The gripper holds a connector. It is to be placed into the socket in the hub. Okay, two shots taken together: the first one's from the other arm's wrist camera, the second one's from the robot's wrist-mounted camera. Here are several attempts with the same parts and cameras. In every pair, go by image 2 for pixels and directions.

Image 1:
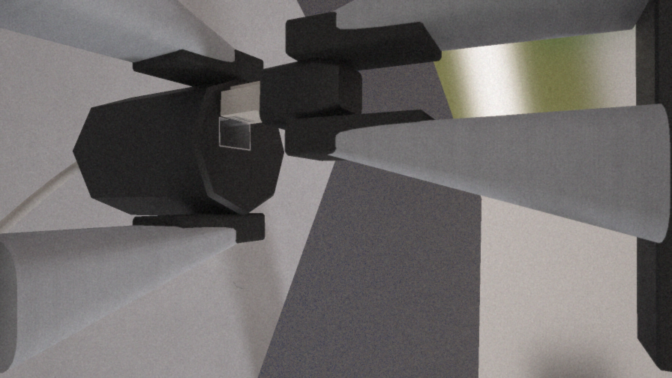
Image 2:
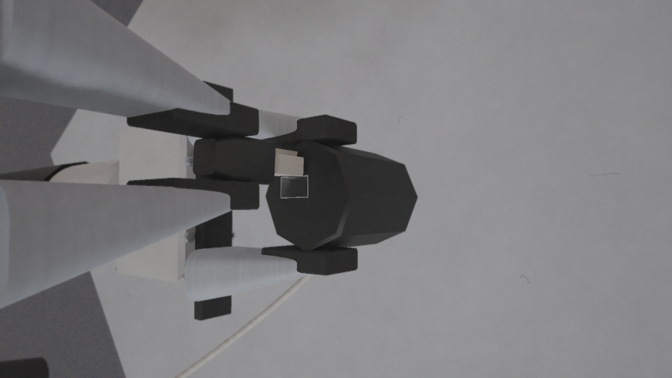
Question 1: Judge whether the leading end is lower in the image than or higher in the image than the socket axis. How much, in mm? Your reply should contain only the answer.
7.1 mm higher
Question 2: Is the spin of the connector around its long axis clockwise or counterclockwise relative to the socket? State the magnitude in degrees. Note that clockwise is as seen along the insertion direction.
3 degrees clockwise
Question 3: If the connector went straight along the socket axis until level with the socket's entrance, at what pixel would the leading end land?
[293, 167]

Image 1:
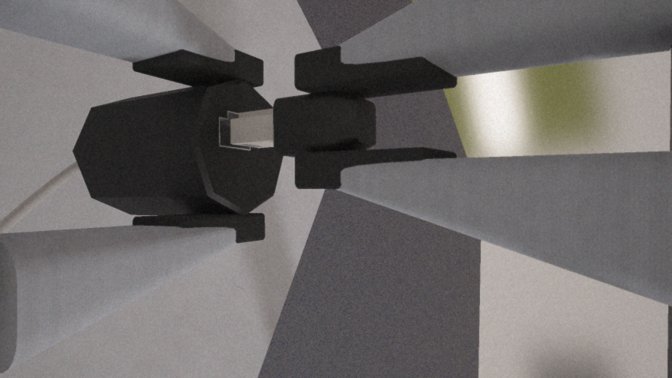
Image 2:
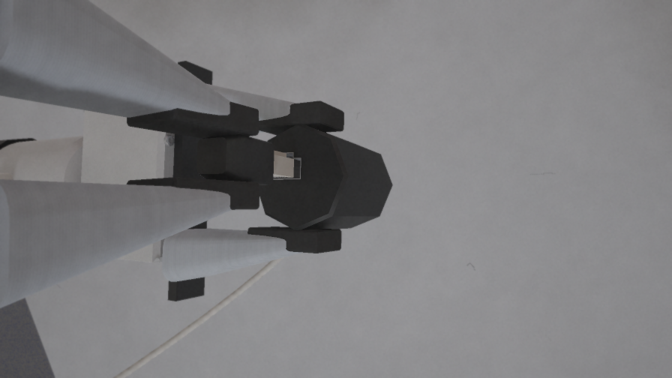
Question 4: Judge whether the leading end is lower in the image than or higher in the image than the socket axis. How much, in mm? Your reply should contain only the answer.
0.3 mm lower
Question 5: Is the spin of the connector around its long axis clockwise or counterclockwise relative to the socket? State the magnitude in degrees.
0 degrees
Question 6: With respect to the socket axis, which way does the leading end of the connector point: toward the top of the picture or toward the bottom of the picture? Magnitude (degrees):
0 degrees
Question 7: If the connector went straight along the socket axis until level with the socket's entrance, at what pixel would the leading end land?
[285, 169]
